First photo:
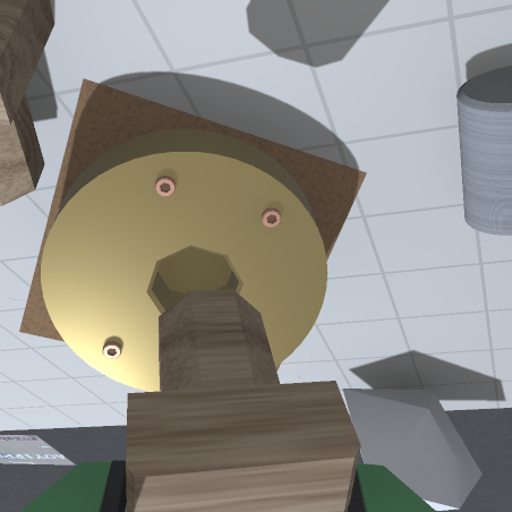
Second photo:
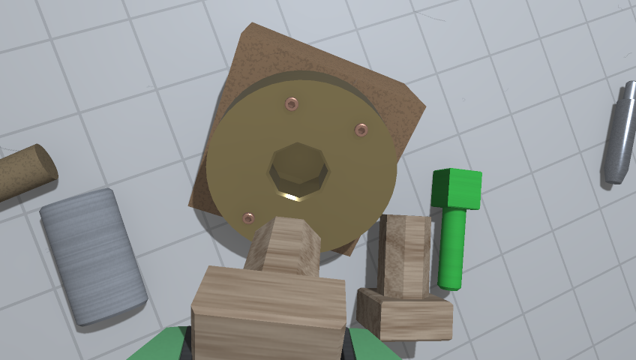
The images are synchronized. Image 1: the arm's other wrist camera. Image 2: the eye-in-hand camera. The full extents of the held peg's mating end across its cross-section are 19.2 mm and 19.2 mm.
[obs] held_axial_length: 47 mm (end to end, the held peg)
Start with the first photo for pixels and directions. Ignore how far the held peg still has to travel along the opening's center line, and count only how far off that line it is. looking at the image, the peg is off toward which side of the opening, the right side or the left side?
the right side

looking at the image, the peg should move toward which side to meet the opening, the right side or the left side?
the left side

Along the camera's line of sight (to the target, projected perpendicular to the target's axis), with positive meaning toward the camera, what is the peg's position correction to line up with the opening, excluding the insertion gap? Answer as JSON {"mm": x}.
{"mm": -9.4}

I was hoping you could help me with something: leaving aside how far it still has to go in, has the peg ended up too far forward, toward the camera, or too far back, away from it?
forward

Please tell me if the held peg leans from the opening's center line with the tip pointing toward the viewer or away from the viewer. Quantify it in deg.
1° toward

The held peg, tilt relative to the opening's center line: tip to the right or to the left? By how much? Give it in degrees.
4° left

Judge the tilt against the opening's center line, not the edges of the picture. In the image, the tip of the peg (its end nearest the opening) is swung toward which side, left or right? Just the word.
left
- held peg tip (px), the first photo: (209, 332)
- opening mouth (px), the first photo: (195, 287)
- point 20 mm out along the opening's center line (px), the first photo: (195, 336)
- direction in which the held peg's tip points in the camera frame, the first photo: [-0.22, -0.47, 0.85]
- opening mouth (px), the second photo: (298, 172)
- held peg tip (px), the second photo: (287, 246)
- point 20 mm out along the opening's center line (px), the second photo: (298, 199)
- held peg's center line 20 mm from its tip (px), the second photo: (279, 289)
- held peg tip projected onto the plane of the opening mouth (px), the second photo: (289, 196)
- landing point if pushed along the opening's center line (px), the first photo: (207, 253)
